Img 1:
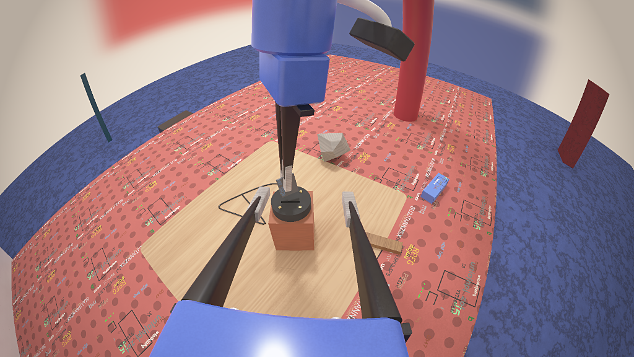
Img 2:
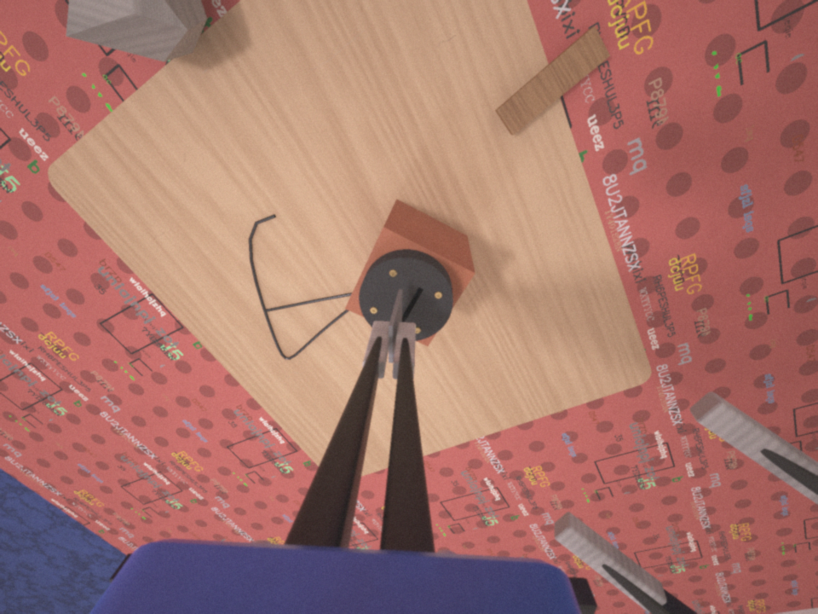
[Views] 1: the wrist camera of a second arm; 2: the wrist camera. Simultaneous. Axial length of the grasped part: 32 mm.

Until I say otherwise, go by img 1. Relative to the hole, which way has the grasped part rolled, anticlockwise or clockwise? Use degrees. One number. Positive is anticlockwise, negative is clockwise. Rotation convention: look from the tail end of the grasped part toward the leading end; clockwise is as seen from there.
+24
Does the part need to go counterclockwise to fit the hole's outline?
No
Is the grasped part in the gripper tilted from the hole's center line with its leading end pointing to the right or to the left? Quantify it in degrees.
7° right
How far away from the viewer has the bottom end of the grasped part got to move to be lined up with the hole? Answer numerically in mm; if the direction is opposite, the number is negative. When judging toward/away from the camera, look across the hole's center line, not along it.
-6
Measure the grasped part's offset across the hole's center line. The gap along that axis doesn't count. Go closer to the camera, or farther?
Closer.
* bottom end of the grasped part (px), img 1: [290, 194]
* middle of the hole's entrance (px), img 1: [290, 201]
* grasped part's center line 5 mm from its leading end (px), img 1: [289, 191]
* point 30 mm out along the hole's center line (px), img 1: [288, 185]
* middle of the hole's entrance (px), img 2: [411, 305]
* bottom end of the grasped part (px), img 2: [400, 307]
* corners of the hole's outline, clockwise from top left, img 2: [418, 287], [423, 289], [404, 322], [399, 320]
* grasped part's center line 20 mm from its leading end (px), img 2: [394, 329]
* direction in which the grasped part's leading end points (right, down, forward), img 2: [0.12, -0.57, 0.81]
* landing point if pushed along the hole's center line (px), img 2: [401, 300]
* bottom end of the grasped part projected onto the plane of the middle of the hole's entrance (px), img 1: [290, 198]
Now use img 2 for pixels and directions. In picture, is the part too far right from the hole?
No
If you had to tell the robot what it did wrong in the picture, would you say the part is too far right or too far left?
I'd say it's too far left.
